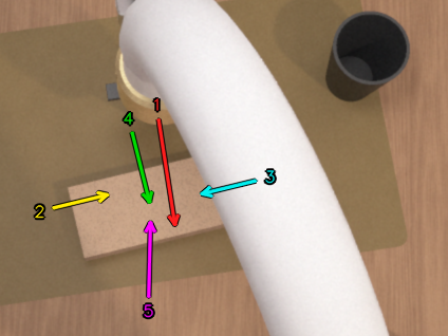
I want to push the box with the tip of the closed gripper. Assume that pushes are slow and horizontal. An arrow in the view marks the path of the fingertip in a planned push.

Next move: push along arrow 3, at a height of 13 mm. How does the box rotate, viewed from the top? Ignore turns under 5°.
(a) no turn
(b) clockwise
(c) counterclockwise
a

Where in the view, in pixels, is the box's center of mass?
(148, 207)

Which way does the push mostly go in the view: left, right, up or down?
left

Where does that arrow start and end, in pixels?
From (255, 180) to (202, 193)
